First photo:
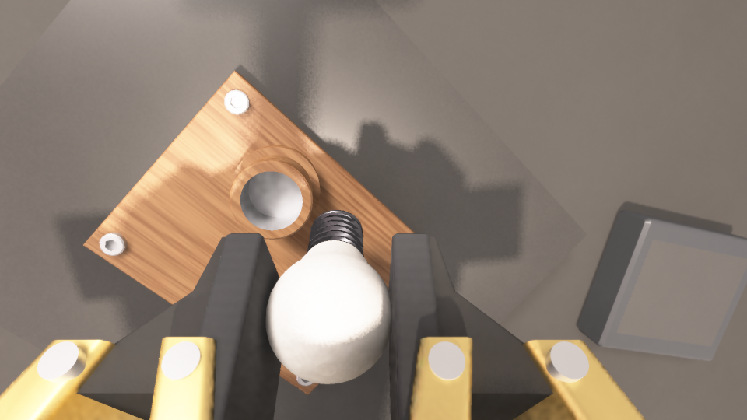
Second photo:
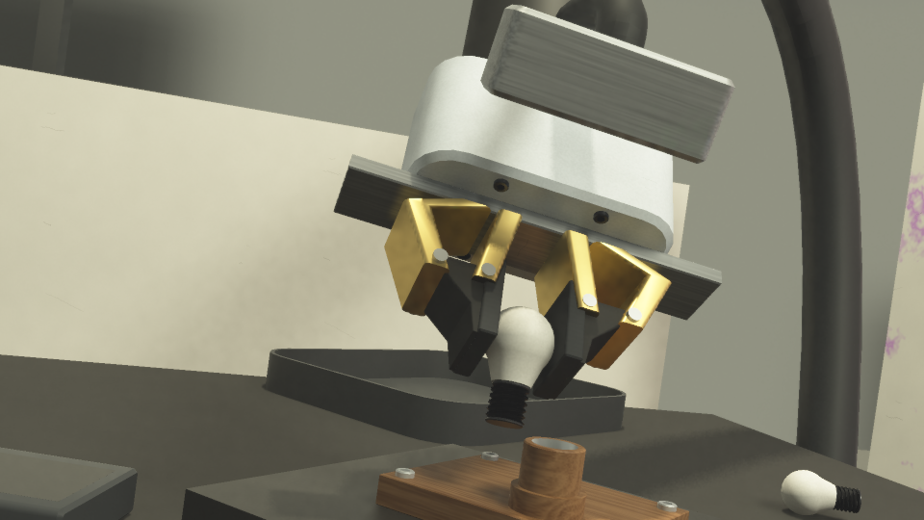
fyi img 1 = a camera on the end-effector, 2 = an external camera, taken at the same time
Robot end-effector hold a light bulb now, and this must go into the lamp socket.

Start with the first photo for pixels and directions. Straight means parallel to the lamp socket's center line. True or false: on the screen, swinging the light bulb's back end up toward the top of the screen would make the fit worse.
False
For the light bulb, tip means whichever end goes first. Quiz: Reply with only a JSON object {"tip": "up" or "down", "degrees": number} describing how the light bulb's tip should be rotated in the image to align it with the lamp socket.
{"tip": "down", "degrees": 17.7}
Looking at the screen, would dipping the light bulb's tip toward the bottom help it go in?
Yes
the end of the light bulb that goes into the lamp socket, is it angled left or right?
right
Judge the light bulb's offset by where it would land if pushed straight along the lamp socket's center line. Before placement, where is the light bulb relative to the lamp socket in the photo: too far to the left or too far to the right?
It's too far to the right.
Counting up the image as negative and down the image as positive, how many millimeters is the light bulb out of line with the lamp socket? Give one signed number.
+6.7 mm
